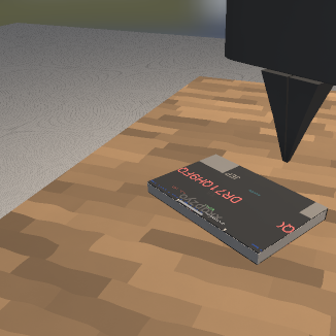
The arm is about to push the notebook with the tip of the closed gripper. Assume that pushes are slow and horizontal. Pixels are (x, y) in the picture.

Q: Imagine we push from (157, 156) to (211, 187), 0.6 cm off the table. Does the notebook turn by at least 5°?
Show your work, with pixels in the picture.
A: In the picture, it goes mostly right.
The center of mass is at (232, 199).
The push's line passes through the center of mass.
Pushing right, through the center of mass, slides it with almost no turn.
Answer: No.
